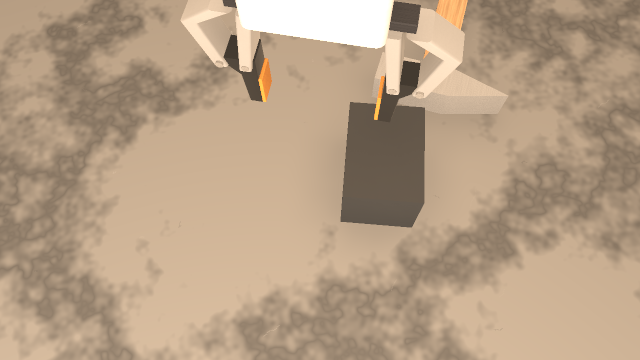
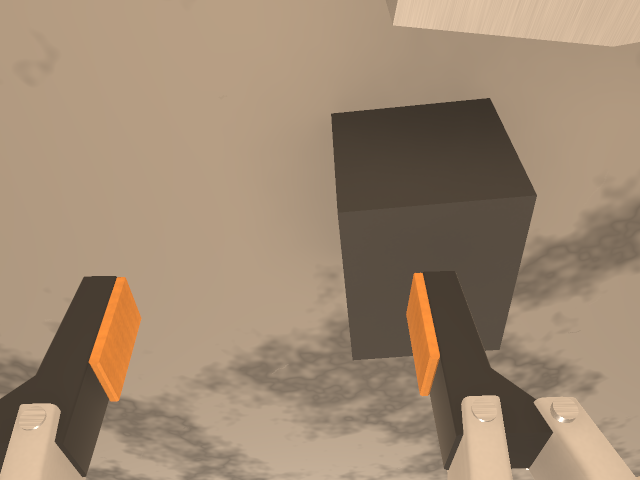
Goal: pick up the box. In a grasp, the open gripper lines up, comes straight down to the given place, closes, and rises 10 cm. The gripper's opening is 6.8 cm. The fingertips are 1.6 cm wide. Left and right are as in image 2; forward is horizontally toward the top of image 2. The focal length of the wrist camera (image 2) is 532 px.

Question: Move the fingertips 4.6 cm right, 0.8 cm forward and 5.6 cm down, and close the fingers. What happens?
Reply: It's held firmly, and lifts cleanly.

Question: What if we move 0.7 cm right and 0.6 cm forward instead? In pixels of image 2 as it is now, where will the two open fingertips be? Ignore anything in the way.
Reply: (155, 280) and (439, 276)

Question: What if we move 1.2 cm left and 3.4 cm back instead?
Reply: (121, 372) and (354, 369)

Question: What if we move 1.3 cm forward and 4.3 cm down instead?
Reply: (157, 152) and (394, 149)

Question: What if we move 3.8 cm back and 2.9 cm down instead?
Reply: (182, 301) and (384, 298)
